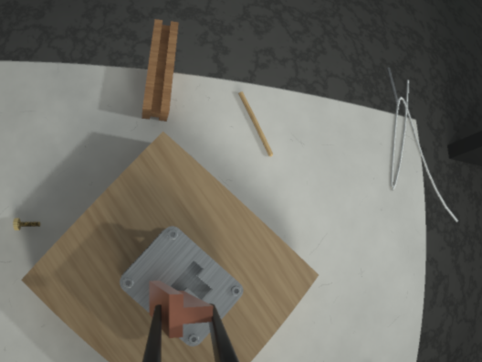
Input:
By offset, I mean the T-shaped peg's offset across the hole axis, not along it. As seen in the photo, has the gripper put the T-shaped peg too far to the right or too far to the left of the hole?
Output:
It has put it too far to the left.

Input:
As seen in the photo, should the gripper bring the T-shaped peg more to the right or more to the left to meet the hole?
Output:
It should bring it more to the right.

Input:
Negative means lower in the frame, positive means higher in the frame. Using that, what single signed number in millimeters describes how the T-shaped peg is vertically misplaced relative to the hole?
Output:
-4.9 mm

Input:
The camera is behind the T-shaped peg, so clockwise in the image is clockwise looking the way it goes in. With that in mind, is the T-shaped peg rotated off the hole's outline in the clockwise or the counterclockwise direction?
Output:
It's rotated off in the counterclockwise direction.

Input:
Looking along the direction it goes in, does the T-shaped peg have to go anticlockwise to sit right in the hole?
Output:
No

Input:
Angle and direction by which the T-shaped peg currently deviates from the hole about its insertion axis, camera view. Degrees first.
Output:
42° counterclockwise

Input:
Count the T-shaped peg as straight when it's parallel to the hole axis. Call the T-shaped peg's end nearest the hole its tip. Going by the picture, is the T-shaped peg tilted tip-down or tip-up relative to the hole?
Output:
tip-up

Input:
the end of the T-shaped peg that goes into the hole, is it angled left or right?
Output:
left

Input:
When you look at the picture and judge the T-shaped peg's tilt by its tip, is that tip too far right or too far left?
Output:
The tip is too far left.

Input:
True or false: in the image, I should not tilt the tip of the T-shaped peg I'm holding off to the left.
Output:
True
